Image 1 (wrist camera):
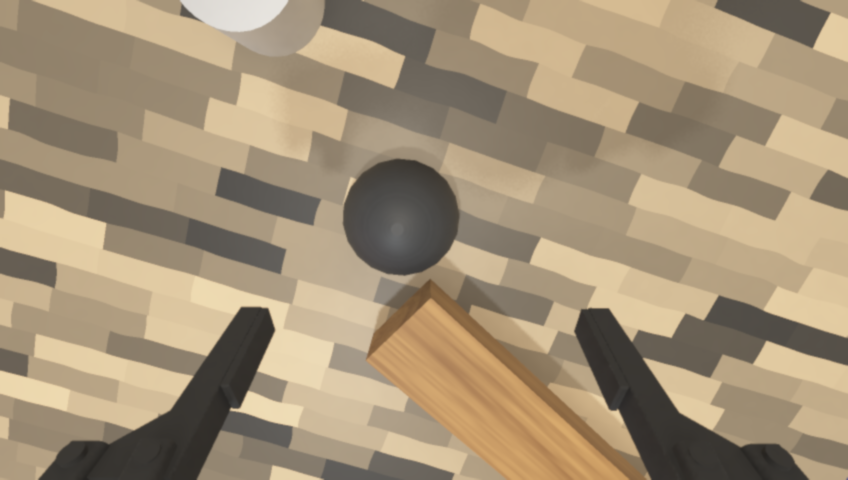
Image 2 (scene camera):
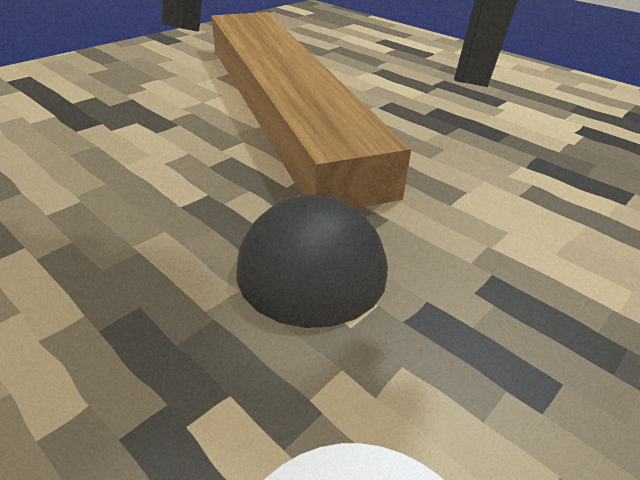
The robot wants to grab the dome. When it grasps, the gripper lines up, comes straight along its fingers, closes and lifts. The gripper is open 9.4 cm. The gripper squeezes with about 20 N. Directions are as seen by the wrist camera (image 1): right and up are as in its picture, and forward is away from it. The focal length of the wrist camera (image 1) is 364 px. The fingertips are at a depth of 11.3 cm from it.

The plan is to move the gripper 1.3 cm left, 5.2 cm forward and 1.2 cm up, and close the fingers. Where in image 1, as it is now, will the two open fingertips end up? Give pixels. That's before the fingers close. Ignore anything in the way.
(292, 266) and (500, 267)

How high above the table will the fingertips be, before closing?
2.0 cm

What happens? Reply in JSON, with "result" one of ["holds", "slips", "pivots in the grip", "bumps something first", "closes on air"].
{"result": "slips"}

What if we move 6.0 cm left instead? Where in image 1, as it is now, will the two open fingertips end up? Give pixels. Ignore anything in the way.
(79, 318) and (382, 319)

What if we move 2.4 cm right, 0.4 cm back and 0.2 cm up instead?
(347, 315) and (662, 317)

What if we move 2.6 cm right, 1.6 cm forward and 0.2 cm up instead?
(366, 301) and (631, 302)
